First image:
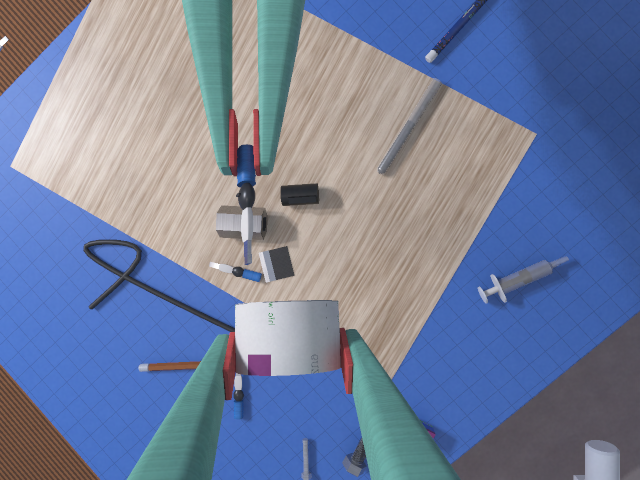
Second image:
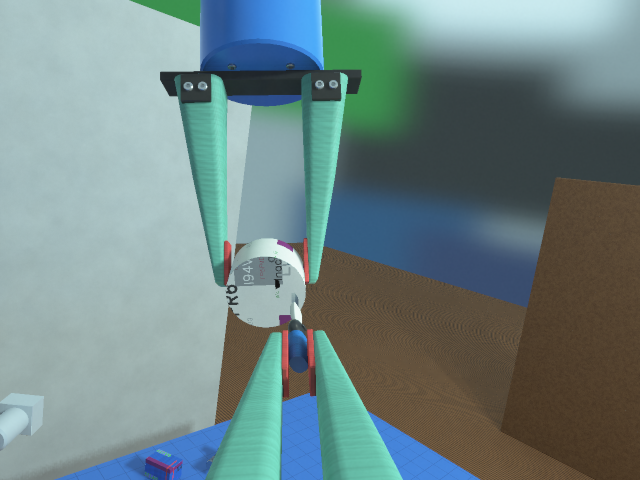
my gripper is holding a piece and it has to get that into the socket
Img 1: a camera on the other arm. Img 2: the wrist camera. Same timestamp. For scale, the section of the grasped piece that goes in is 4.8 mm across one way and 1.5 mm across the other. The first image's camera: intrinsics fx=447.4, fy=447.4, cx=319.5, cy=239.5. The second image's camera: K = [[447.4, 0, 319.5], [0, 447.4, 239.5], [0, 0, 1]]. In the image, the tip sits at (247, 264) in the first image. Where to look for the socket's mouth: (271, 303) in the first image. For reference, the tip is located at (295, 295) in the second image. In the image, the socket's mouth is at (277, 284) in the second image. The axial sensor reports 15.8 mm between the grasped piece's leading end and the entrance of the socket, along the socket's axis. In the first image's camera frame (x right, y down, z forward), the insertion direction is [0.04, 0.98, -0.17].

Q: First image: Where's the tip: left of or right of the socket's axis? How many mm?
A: Left, 9.2 mm
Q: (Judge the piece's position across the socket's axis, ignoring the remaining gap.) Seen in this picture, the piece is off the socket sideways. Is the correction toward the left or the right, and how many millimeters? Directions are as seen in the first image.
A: Toward the right, 9.2 mm
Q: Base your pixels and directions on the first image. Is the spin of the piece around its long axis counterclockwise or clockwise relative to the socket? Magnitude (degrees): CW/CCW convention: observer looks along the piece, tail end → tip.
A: Unclear from this view: probably between 9 degrees counterclockwise and 38 degrees counterclockwise. A closer look or another angle would help.
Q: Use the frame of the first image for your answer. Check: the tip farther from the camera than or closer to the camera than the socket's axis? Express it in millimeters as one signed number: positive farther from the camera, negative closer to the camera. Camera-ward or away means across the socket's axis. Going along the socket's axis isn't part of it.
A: -0.6
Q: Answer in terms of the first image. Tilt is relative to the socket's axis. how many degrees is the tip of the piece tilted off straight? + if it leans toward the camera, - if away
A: +4°
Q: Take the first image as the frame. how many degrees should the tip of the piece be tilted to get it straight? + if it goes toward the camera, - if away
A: -4°
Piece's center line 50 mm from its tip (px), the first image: (245, 149)
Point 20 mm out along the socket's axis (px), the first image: (270, 253)
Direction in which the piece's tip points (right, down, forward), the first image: [0.05, 0.97, -0.24]
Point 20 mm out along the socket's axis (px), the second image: (276, 302)
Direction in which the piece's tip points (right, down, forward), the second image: [-0.08, -0.42, 0.90]
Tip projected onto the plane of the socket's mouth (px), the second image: (294, 281)
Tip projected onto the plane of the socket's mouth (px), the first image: (248, 303)
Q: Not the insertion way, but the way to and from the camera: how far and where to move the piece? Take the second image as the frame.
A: 1.6 mm farther from the camera
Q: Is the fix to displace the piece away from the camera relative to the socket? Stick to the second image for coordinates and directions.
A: Yes
